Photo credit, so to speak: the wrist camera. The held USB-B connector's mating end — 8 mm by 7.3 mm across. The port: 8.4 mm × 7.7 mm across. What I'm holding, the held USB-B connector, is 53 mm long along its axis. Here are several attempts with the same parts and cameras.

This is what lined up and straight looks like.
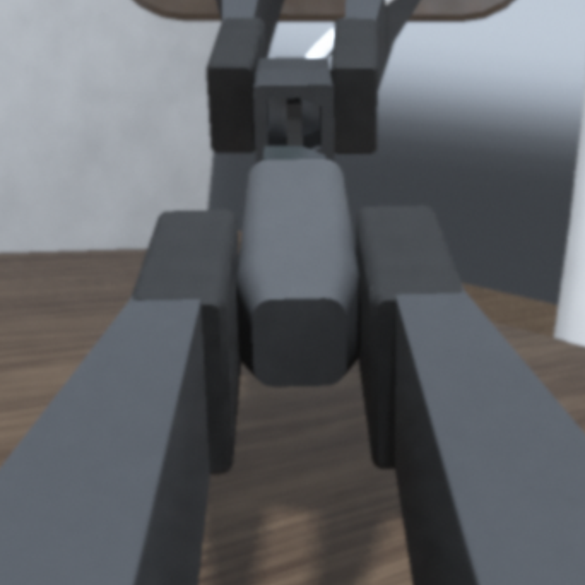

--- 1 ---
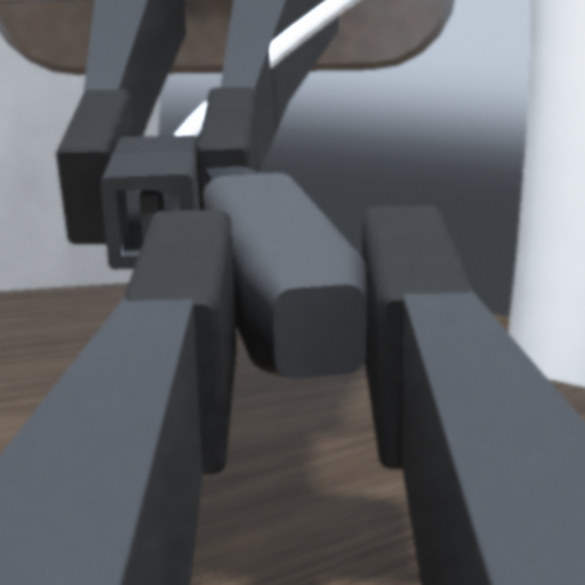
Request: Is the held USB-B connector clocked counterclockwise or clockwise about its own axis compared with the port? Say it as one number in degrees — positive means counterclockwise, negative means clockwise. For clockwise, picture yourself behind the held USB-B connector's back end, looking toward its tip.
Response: -1
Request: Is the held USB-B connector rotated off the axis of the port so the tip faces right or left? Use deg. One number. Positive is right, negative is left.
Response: -7
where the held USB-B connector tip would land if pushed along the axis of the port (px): (237, 188)

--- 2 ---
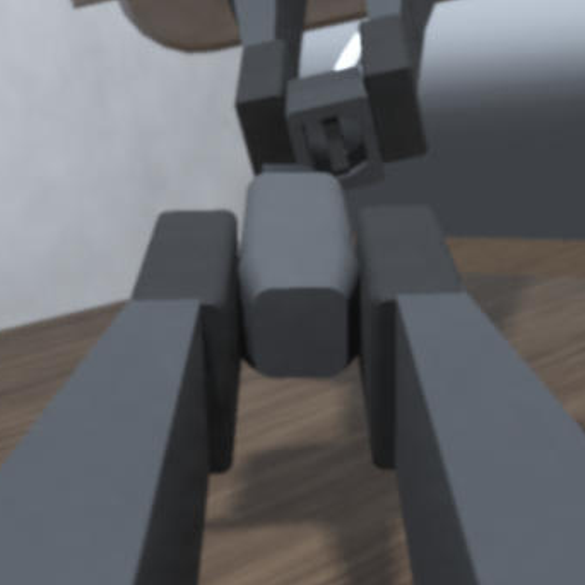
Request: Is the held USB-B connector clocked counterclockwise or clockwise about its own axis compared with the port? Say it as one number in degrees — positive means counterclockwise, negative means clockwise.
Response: -13
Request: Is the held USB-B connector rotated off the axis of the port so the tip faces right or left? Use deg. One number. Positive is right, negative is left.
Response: 0
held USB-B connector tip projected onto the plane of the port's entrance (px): (292, 161)

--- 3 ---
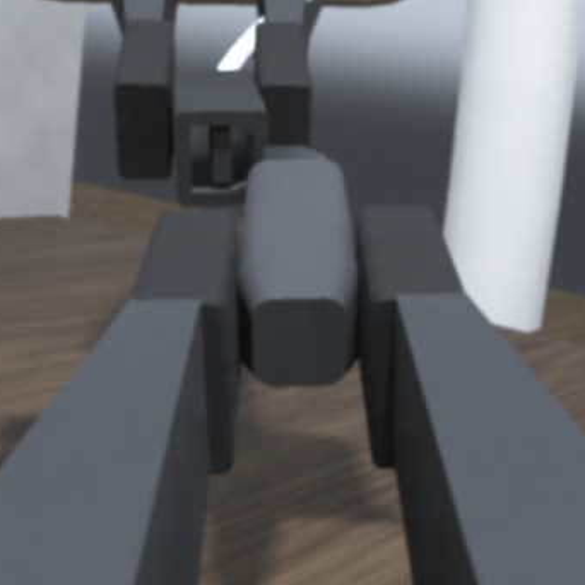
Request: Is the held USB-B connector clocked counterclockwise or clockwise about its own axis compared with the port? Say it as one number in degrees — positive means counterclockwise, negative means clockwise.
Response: 2
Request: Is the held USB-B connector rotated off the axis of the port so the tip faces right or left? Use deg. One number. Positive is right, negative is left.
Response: 5
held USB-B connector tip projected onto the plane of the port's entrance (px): (291, 167)
